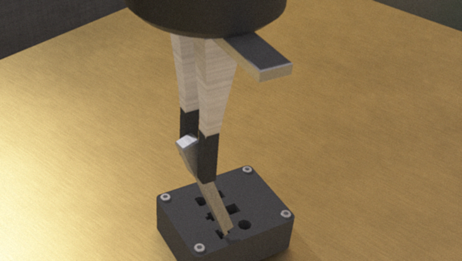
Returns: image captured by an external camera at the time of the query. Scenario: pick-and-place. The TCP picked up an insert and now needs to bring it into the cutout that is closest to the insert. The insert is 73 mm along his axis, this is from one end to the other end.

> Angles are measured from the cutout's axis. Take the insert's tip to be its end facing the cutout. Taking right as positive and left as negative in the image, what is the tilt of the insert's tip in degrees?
21.5°
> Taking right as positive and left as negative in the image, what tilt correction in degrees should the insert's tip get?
-21.5°
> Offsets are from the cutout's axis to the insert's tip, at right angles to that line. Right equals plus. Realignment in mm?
-2.2 mm
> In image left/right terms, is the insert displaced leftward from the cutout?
No
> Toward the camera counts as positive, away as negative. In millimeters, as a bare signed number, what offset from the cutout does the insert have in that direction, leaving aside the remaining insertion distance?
2.0
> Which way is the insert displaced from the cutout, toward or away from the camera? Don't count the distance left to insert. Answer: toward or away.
toward
